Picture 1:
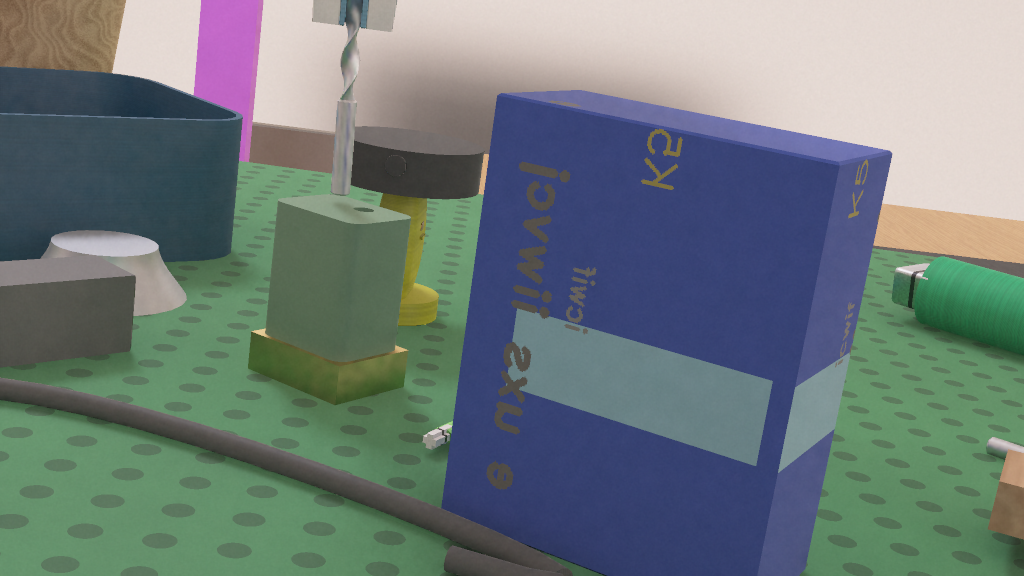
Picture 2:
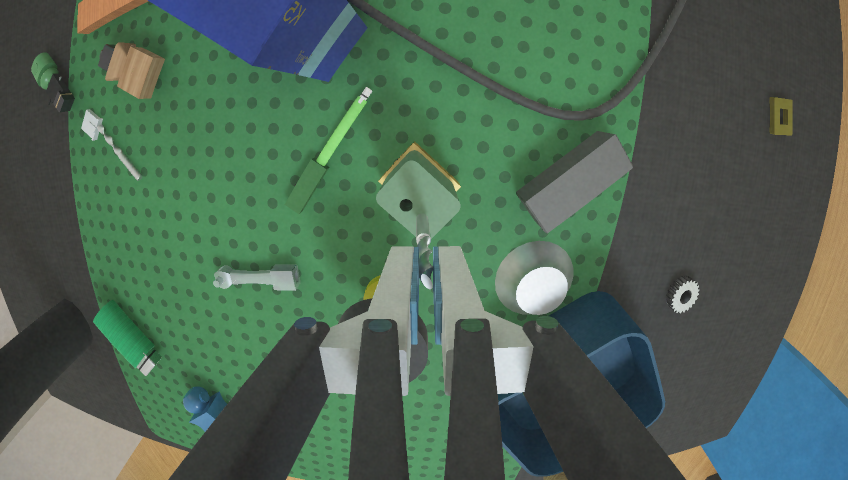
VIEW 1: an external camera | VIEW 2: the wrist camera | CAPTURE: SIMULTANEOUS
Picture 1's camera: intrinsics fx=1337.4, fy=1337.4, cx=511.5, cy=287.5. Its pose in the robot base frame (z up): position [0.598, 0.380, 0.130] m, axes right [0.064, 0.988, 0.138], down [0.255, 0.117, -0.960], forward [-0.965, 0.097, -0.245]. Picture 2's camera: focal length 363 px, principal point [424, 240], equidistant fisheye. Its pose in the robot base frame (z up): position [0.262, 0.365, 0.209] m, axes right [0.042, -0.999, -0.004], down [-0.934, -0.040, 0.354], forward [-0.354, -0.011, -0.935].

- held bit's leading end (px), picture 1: [340, 194]
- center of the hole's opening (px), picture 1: [363, 209]
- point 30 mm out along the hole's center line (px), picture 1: [375, 106]
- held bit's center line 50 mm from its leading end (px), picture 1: [353, 20]
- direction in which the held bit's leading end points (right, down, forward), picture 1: [-0.11, 0.96, 0.25]
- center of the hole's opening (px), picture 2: [406, 205]
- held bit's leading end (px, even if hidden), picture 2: [422, 218]
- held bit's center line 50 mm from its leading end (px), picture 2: [425, 265]
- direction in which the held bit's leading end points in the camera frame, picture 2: [-0.03, -0.35, 0.94]
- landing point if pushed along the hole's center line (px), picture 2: [422, 217]
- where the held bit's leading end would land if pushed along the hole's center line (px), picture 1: [339, 202]
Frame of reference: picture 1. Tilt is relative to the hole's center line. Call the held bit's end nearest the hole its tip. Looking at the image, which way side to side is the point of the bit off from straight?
Right
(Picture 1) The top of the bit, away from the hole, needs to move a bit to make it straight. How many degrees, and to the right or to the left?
1.8° to the right
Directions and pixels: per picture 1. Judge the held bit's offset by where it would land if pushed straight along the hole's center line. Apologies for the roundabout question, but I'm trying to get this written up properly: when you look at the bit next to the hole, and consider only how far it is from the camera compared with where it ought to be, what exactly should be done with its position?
Move it closer to the camera
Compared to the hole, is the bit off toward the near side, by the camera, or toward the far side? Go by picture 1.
Toward the far side, 6 mm.
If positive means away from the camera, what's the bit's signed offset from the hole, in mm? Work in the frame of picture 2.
+5 mm
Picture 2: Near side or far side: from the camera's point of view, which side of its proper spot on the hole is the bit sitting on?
Far side
